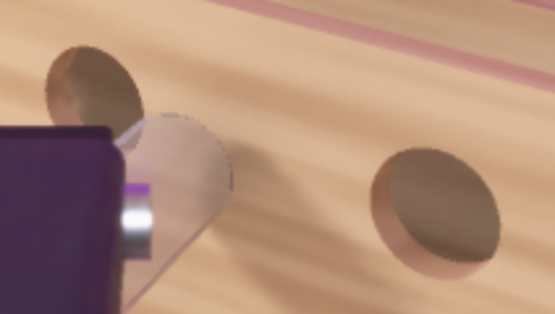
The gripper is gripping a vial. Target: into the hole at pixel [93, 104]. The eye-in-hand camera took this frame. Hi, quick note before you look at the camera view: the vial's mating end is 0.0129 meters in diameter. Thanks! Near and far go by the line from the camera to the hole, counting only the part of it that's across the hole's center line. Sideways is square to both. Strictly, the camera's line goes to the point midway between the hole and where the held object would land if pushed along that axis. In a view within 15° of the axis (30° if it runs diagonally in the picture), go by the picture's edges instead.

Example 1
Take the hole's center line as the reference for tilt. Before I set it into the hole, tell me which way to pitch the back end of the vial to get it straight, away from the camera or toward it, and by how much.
Away from the camera by 8.8°
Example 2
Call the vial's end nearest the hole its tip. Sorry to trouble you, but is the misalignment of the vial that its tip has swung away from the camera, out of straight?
Yes
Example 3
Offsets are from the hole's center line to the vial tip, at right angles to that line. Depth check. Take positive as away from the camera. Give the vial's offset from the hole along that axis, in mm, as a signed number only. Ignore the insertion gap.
-10.3
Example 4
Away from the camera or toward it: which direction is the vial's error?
Toward the camera.
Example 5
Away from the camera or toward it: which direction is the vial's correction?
Away from the camera.
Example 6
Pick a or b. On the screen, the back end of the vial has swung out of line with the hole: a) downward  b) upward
a
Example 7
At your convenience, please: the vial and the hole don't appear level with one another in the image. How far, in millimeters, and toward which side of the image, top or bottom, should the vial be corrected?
Toward the top, 10.4 mm
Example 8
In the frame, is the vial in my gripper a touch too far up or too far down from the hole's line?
down
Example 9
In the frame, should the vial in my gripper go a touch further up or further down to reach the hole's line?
up
